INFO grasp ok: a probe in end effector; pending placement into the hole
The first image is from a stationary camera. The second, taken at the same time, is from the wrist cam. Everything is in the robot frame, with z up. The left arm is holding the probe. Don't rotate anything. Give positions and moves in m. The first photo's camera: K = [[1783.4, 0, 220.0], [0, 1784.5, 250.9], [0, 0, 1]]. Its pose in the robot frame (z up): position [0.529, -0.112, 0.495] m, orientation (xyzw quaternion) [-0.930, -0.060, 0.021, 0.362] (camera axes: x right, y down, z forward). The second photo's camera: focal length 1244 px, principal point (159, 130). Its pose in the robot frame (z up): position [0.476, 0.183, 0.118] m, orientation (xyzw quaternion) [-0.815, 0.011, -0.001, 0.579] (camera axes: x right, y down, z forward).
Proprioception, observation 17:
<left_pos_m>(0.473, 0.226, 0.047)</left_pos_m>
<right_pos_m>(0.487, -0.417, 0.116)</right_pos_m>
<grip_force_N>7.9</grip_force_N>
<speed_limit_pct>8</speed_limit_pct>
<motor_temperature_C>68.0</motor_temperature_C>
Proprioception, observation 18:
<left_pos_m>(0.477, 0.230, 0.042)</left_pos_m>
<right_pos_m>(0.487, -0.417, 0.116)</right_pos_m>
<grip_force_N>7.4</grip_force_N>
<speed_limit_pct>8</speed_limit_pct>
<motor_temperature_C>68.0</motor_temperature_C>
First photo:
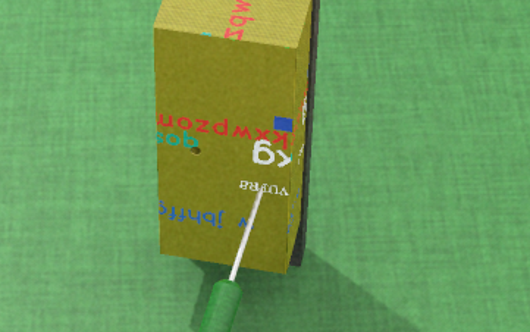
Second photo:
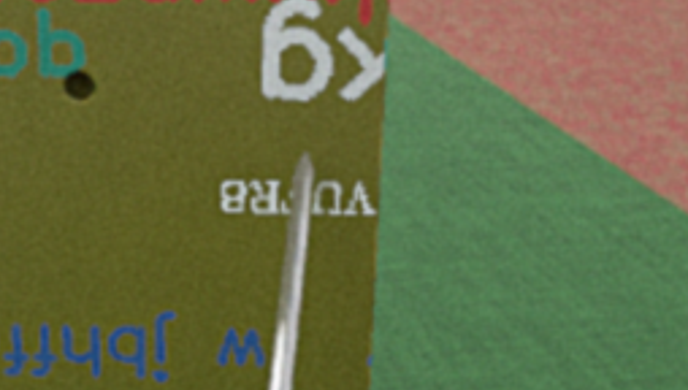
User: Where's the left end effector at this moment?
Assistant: (0.477, 0.230, 0.042)
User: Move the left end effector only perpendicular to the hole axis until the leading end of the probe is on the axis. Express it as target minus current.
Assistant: (-0.024, 0.002, 0.005)
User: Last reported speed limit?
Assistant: 8%
